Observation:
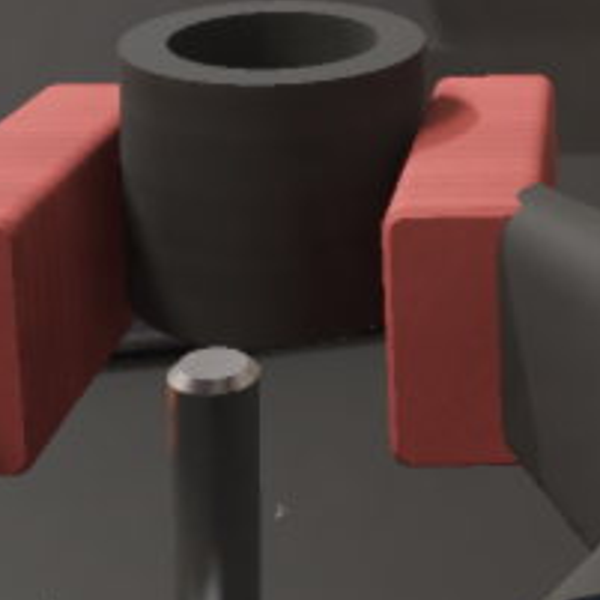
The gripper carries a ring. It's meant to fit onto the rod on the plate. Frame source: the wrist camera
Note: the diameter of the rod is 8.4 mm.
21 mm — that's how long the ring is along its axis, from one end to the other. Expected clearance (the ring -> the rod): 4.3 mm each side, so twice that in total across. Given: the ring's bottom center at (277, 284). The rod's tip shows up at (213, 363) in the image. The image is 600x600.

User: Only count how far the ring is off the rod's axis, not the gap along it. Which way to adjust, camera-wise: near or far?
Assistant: Far.
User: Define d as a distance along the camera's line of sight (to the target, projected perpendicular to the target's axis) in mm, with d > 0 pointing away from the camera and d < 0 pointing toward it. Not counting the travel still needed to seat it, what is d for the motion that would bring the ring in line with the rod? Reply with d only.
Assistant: 15.3
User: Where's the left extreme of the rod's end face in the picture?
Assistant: (178, 365)
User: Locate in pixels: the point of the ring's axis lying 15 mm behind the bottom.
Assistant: (275, 113)
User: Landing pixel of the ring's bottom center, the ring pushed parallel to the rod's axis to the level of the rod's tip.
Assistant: (278, 441)
